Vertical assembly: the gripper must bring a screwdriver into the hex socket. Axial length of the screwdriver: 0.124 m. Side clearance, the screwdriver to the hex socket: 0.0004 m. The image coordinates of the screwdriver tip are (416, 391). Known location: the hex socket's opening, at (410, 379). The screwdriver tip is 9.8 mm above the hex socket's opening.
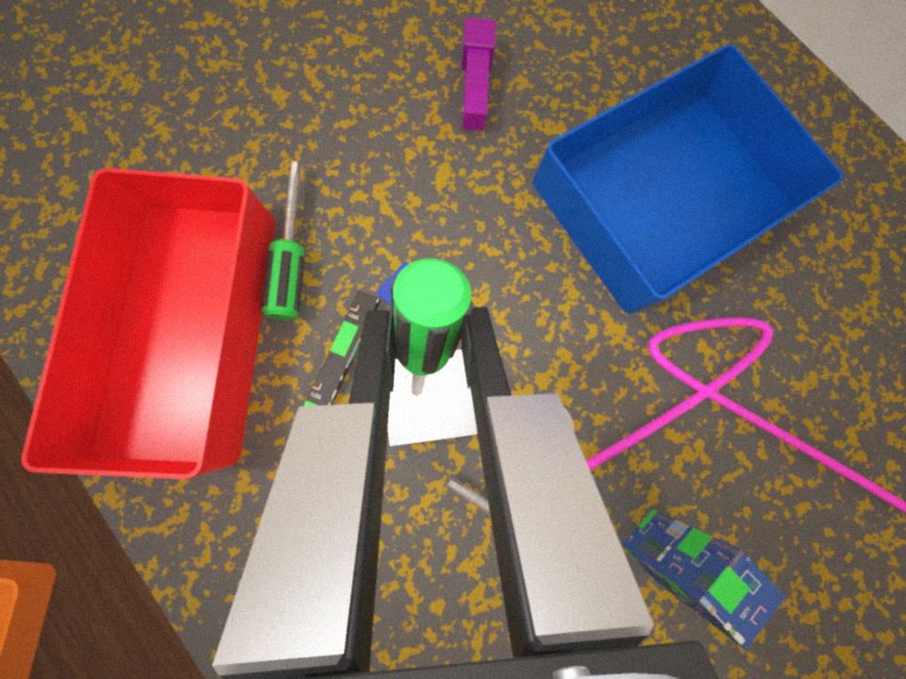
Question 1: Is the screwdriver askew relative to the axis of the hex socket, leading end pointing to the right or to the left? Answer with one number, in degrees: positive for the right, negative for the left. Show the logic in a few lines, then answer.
Leading end at (416, 391)
50 mm back along its center line: (421, 364)
If it were straight, that would be at (412, 386)
The difference has a component of 7.8 px to the right
At about 2.1 px/mm, that's 7.8 / 2.1 = 3.7 mm
Its top leans asin(3.7 / 50) = 4° that way, so its leading end points to the left
So: -4
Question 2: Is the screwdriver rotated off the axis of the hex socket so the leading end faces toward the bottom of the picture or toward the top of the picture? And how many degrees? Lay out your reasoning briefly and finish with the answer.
Leading end at (416, 391)
50 mm back along its center line: (421, 364)
If it were straight, that would be at (412, 386)
The difference has a component of 22.3 px toward the top of the picture
At about 2.09 px/mm, that's 22.3 / 2.09 = 10.7 mm
Its top leans asin(10.7 / 50) = 12° that way, so its leading end points toward the bottom of the picture
So: down, 12°
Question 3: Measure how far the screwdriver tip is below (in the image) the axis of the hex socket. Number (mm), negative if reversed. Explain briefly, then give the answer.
Leading end at (416, 391), hex socket at (410, 379)
Gap along the axis ≈ 9.8 mm
Pushed straight in, it lands at (417, 391)
Its miss has a component of 12.1 px toward the bottom of the picture
Scale that way ≈ 1.59 px/mm
Offset = 12.1 / 1.59 = 7.6 mm
So: 7.6
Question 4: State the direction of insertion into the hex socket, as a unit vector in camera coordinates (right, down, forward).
[-0.06, 0.18, 0.98]
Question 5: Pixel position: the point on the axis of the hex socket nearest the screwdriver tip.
(409, 378)
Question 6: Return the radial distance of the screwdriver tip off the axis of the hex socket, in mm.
8.8 mm
